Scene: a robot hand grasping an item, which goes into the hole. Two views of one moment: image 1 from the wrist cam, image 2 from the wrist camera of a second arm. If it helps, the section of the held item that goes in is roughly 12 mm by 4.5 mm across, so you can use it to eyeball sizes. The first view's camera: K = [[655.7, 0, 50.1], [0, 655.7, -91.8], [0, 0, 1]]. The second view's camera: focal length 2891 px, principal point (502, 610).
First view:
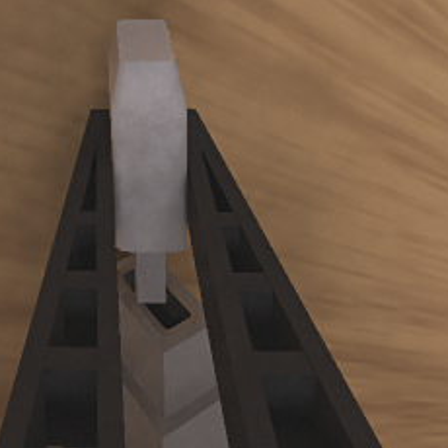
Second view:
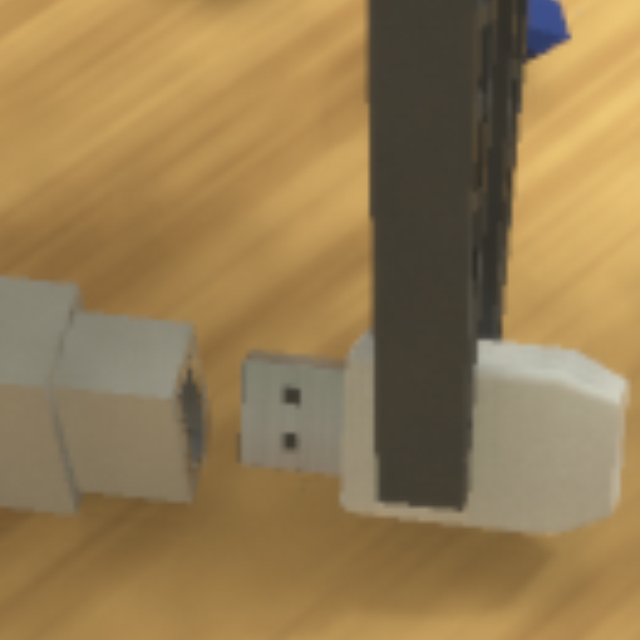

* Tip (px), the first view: (148, 272)
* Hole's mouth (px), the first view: (154, 295)
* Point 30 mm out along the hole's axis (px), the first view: (152, 135)
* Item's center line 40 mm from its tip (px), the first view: (143, 46)
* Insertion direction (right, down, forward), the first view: [0.05, 0.97, 0.25]
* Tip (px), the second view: (245, 407)
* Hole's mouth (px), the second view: (192, 414)
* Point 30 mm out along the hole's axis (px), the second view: (463, 445)
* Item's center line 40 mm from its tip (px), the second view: (608, 447)
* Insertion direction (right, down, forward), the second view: [-0.98, -0.12, 0.13]
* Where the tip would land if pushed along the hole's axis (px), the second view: (195, 401)
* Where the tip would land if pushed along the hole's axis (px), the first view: (148, 300)

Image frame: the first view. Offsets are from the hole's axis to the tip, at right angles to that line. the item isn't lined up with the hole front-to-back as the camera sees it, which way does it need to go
back, away from the camera

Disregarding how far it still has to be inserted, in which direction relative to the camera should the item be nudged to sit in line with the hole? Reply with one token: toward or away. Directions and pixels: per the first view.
away

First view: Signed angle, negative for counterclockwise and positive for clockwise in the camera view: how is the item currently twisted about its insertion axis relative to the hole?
32°

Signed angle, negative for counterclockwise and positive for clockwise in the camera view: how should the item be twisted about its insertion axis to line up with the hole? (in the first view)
-32°

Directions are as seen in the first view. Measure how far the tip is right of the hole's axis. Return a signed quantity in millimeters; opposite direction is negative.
-1.0

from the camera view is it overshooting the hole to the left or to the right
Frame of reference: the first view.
to the left

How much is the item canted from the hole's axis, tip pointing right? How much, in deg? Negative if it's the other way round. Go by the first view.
0
